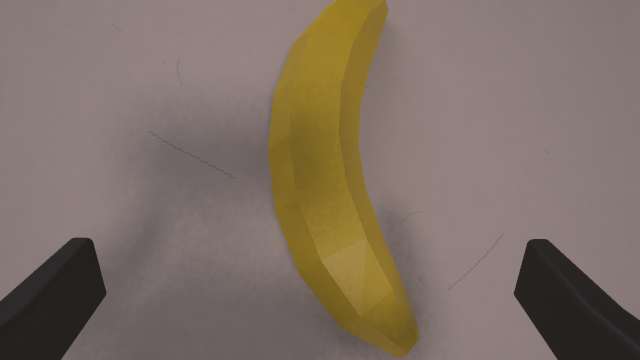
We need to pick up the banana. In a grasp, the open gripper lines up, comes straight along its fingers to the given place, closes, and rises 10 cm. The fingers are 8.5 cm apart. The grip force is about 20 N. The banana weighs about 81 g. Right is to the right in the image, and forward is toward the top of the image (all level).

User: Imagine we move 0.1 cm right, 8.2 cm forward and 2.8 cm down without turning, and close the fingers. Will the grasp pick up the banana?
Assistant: No
